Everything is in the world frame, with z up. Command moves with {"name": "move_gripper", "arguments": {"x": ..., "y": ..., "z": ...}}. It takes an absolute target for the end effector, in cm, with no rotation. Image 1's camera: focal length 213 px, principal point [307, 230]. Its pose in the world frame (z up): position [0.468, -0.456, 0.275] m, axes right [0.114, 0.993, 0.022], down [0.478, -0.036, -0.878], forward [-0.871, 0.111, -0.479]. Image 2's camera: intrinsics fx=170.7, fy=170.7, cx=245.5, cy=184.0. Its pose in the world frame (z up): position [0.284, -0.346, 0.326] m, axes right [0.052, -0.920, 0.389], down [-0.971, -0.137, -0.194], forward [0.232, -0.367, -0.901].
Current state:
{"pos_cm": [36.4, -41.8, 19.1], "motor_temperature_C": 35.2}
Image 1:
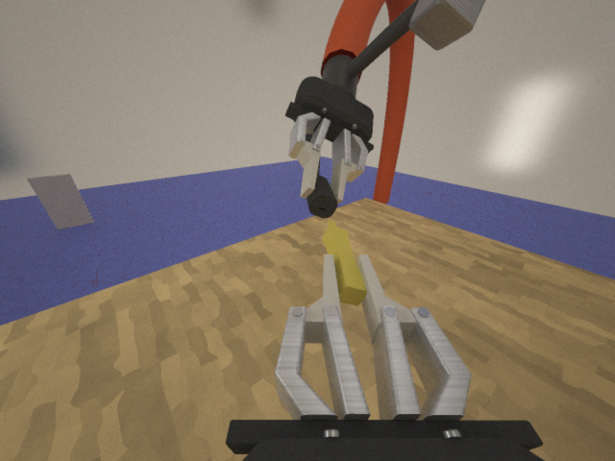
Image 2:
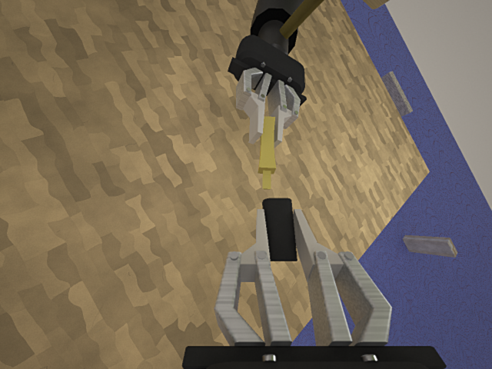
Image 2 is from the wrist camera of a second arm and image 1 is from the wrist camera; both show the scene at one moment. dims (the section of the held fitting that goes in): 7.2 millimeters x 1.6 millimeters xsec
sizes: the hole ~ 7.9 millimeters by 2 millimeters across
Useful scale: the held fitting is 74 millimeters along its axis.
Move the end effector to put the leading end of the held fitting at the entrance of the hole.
{"name": "move_gripper", "arguments": {"x": 35.3, "y": -42.3, "z": 19.8}}
